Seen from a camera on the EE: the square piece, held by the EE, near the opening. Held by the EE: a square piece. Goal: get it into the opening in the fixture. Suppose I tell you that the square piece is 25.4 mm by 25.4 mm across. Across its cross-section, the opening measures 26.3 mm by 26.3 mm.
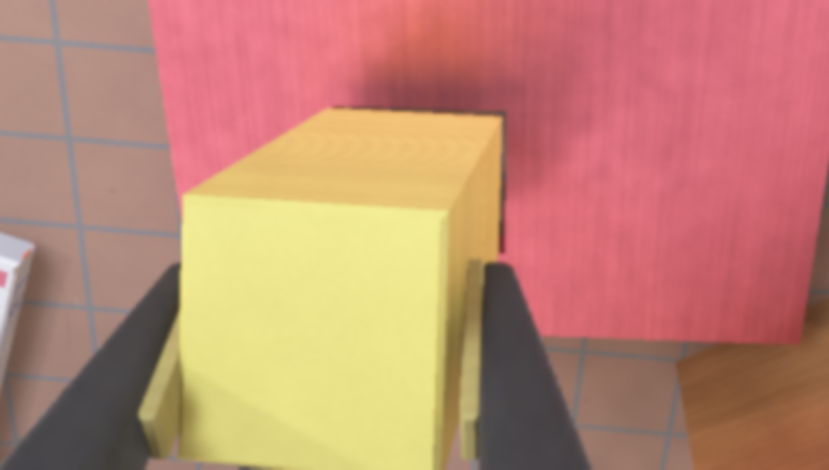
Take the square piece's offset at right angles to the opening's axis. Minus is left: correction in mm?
0.8 mm
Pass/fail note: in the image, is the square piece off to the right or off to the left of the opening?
Off to the left
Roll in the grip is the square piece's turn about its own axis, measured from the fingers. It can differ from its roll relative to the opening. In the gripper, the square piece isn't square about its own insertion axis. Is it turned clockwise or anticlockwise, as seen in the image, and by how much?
clockwise, 2°
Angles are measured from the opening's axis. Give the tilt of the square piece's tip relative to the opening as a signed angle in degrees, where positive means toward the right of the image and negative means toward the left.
+8°
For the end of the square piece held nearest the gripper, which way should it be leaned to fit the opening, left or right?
right
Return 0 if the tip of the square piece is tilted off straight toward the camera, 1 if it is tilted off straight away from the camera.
1
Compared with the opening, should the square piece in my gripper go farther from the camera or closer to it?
It should go farther from the camera.
